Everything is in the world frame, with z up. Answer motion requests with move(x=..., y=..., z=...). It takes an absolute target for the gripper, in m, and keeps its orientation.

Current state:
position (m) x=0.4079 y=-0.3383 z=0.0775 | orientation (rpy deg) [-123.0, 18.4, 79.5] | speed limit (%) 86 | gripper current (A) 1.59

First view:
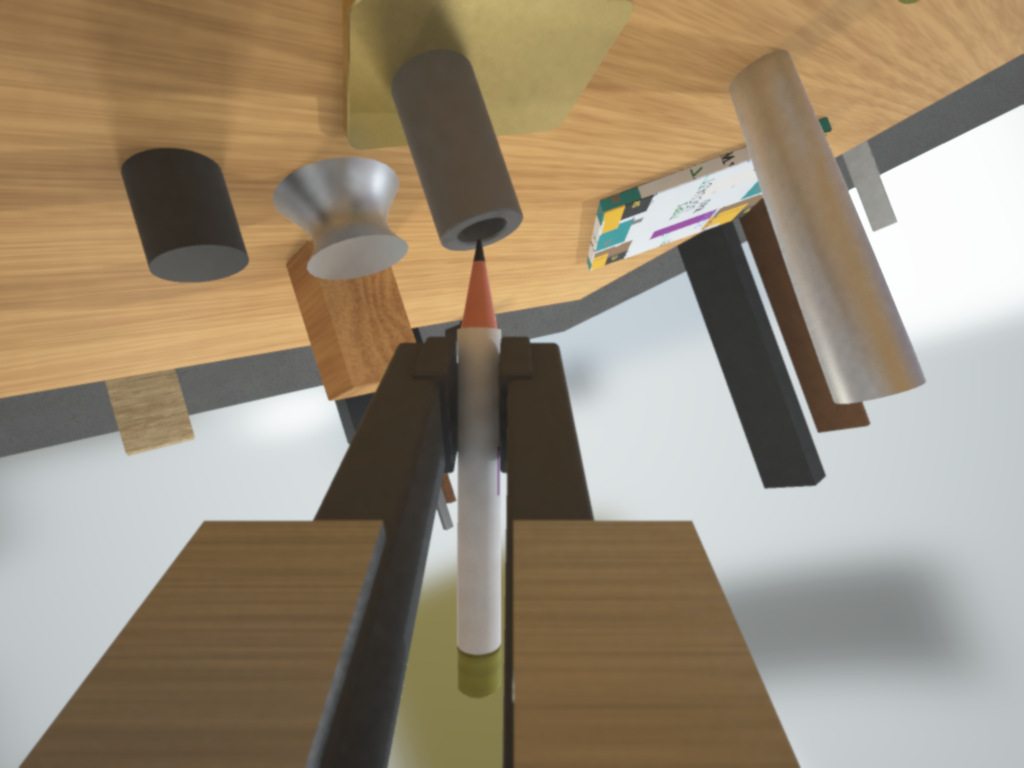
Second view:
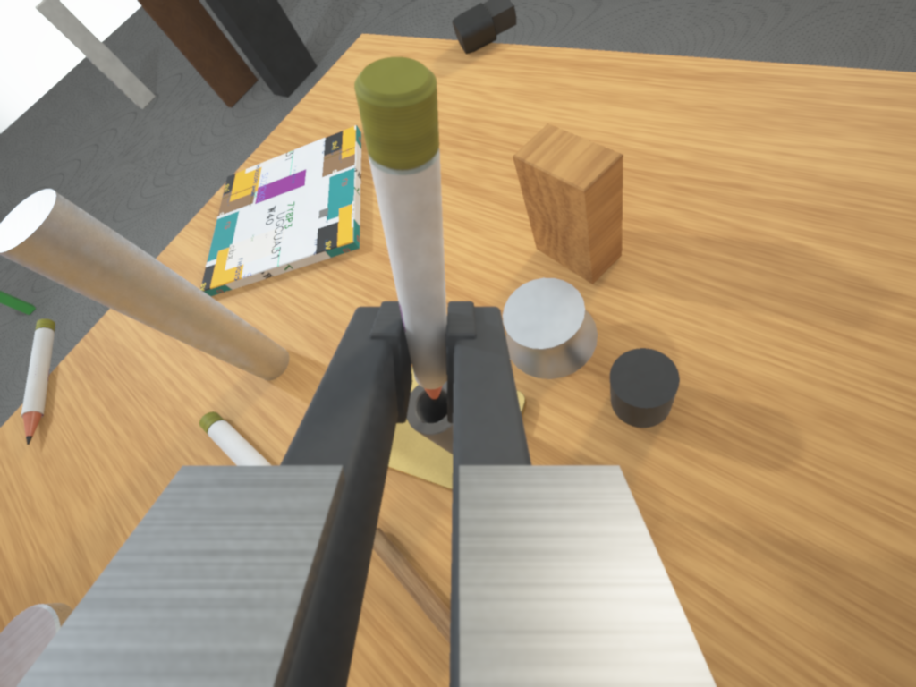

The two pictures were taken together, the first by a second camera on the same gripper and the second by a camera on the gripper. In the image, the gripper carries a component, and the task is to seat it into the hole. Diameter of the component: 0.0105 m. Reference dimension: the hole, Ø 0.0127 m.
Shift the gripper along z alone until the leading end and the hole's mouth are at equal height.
move(x=0.4079, y=-0.3383, z=0.0763)
